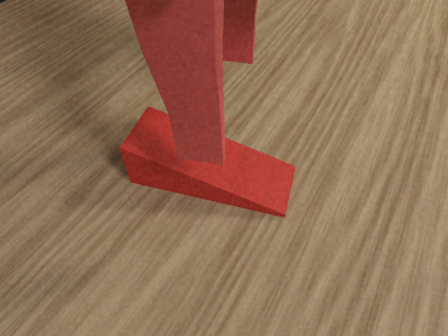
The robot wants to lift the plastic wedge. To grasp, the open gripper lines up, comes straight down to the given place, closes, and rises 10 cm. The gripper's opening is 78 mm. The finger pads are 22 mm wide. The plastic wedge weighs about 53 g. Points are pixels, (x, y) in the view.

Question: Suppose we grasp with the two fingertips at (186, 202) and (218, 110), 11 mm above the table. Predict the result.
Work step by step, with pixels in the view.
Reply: Way in: clear.
The fingers overlap it by 12 mm from their tips.
Width at the pads: 36 mm
Once gripped, the pads press on it head-on.
Weight: about 53 g
Center of mass: (193, 160), 4 mm horizontally from the middle of where it's gripped
The pads can hold that.
Answer: It's held firmly, and lifts cleanly.
